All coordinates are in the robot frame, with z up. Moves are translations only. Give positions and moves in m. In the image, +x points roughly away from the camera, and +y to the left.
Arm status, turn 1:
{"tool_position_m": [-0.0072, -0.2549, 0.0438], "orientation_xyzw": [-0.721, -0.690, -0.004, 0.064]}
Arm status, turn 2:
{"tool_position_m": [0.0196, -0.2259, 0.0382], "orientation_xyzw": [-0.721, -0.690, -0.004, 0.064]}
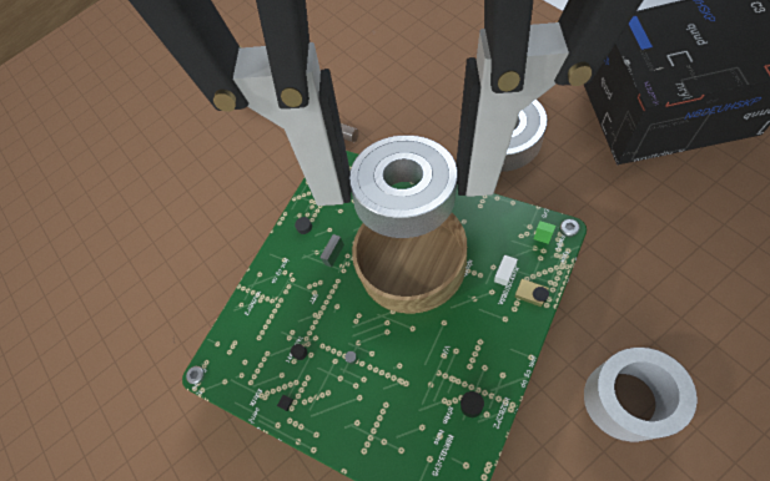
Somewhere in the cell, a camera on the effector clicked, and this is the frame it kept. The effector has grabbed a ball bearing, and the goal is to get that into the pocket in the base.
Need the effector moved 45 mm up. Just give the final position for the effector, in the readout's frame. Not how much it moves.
[0.0196, -0.2259, 0.0832]
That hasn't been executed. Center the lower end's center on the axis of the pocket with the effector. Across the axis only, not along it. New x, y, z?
[0.0022, -0.2254, 0.0382]
